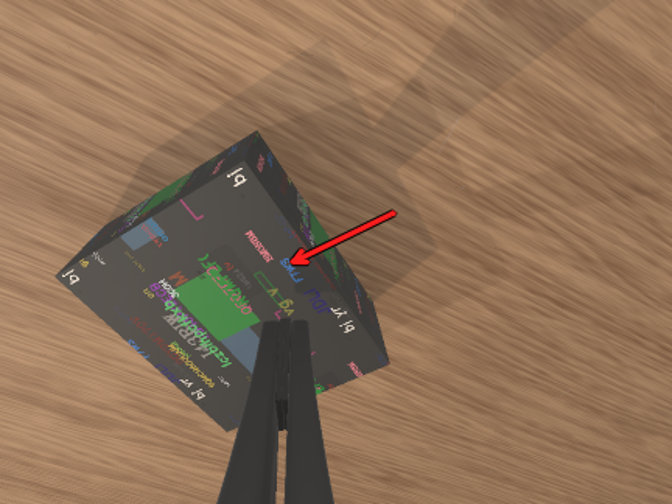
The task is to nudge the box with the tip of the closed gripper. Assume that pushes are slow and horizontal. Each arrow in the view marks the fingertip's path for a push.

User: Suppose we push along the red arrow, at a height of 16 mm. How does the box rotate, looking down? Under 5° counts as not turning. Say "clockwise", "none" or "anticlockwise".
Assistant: none
